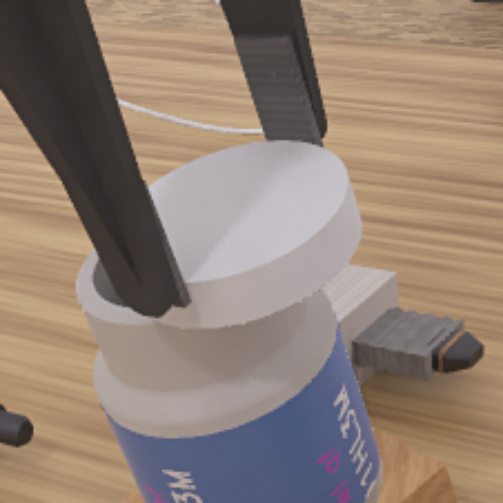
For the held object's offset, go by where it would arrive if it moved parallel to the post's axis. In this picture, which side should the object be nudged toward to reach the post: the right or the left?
It should be nudged toward the left.

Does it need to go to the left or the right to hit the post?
left

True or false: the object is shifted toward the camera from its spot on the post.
True

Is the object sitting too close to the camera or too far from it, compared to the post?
Too close
